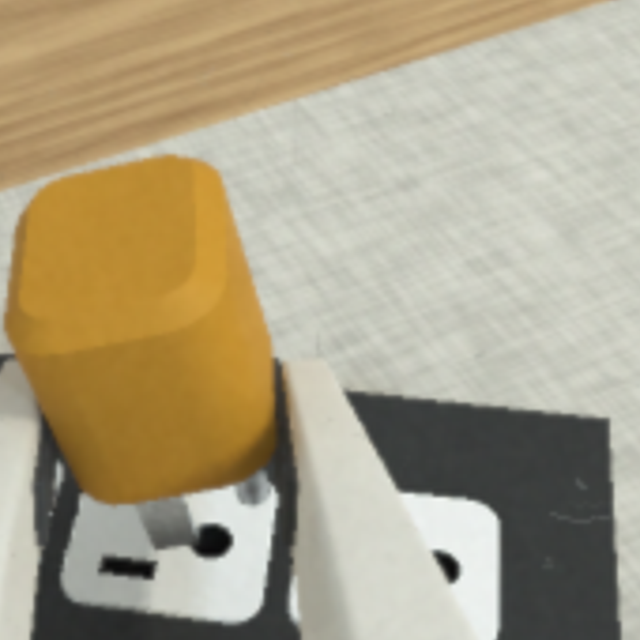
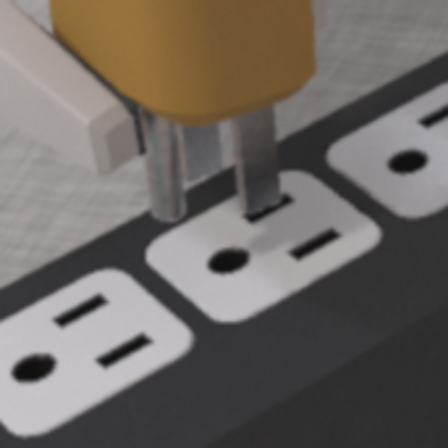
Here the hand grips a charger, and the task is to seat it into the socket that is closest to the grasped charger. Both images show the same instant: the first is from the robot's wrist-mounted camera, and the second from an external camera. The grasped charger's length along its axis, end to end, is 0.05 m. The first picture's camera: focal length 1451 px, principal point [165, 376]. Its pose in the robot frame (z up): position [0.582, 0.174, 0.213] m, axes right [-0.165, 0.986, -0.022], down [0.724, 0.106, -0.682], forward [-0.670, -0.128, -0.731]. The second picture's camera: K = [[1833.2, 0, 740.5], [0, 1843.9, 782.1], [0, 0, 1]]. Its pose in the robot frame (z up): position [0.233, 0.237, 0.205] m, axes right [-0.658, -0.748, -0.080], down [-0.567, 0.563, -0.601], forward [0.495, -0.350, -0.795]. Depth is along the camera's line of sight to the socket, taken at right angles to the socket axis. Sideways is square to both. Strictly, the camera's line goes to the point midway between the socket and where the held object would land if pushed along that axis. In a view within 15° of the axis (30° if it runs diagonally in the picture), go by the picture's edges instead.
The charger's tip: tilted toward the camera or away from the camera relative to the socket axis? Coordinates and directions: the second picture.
Toward

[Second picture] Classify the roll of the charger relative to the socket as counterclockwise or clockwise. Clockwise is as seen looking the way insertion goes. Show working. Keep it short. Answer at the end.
Across its tip, its midline runs from [155, 219] to [248, 185]
Matched to the socket, that would run from [150, 215] to [254, 189]
So it's rolled about 9° counterclockwise
So: Counterclockwise

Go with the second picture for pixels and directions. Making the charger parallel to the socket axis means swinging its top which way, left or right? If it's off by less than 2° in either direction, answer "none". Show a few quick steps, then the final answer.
Tip at [202, 202]
20 mm back along its center line: [187, 61]
If it were straight, that would be at [155, 74]
The difference has a component of 34.0 px right
At about 7.57 px/mm, that's 34.0 / 7.57 = 4.5 mm
Its top leans asin(4.5 / 20) = 13° that way, so its tip points left
So: Left

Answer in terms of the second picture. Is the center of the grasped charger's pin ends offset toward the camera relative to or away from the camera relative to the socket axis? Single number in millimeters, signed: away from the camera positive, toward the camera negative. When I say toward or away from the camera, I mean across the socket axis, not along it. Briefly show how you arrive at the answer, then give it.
The second picture: tip at [202, 202], socket at [262, 242]
The first picture: tip at [213, 502], socket at [170, 535]
Let g be the gap along the axis, d the offset away from the second picture's camera, and s the offset to the right in the second picture
s ≈ -6.1 mm
In the second picture it looks 7.3 mm out along the axis: 0.83 g + 0.56 d + 0.01 s = 7.3
In the first picture it looks 4.5 mm out along the axis: 0.6 g - 0.69 d + 0.41 s = 4.5
Solving: g = 9.9 mm, d = -1.5 mm
So: -1.5
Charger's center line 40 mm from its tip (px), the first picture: [132, 294]
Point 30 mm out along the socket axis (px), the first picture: [166, 396]
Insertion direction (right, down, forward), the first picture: [0.02, 0.68, 0.73]
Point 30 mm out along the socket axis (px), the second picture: [198, 54]
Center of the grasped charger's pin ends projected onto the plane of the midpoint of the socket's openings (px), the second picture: [224, 260]
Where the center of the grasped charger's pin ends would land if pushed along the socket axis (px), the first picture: [213, 544]

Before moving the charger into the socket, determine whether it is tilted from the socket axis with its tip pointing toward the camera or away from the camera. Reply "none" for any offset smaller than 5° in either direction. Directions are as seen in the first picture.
none

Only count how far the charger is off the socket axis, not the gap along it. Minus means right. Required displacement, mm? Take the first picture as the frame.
6.1 mm

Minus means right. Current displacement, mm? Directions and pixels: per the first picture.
-6.1 mm
